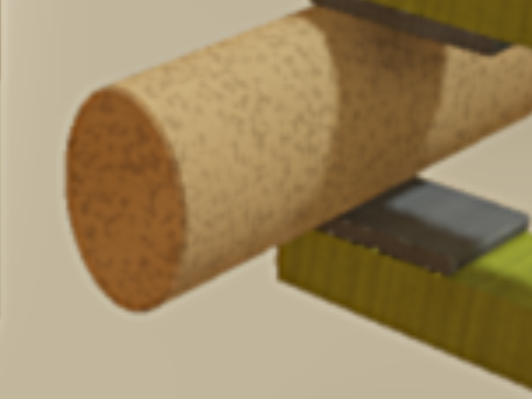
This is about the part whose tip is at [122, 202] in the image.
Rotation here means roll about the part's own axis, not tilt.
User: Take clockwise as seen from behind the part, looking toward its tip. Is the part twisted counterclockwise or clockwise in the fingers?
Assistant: clockwise
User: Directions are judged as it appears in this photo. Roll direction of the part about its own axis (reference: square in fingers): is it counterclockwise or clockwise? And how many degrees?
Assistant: 14° counterclockwise
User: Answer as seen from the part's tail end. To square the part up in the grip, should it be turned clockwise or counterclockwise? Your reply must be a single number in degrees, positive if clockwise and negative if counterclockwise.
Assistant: -14
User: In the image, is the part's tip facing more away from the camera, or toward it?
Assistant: toward
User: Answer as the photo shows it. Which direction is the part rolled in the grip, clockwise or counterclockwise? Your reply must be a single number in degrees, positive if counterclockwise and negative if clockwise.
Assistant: 14
